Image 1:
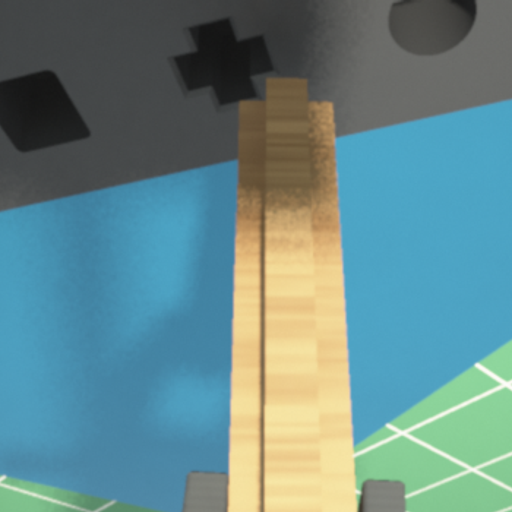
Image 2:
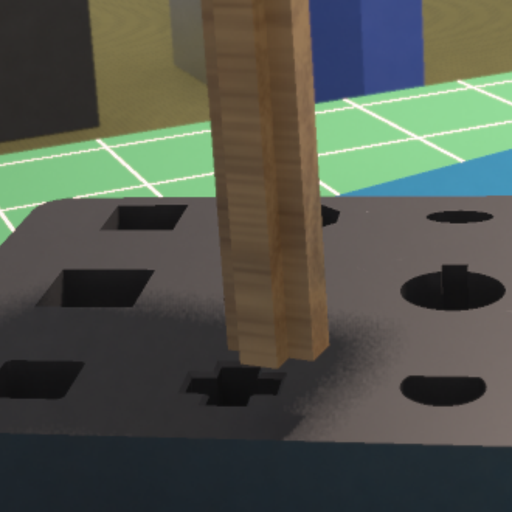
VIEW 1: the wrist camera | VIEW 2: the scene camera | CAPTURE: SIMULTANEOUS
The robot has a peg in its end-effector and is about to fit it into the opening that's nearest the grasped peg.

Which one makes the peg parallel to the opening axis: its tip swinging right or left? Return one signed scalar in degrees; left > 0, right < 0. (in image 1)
+1
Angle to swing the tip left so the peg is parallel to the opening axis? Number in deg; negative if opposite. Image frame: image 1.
+1
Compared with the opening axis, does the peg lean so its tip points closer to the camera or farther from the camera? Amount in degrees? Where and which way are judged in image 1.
0°
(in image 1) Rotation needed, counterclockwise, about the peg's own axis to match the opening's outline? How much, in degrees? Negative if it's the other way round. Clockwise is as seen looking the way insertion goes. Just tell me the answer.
+16
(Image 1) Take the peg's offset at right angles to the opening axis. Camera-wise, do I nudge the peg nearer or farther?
nearer
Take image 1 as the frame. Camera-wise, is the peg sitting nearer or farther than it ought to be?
farther
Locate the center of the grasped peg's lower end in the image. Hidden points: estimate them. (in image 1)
[286, 117]
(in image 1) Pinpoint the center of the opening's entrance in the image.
[224, 67]
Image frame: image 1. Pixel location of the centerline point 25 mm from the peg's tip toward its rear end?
[287, 206]
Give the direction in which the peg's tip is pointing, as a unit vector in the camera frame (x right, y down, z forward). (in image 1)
[-0.02, -0.86, 0.51]
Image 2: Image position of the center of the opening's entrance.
[233, 382]
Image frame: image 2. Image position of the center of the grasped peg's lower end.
[278, 347]
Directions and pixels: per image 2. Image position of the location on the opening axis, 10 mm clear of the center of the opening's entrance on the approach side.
[229, 338]
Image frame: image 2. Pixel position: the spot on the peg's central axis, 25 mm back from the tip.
[270, 230]
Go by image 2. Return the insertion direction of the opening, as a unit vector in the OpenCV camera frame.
[0.06, 0.97, 0.25]
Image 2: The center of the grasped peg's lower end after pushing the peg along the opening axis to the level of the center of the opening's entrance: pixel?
[281, 398]
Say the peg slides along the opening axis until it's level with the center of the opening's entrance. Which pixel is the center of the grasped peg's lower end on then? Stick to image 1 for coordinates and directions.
[284, 81]
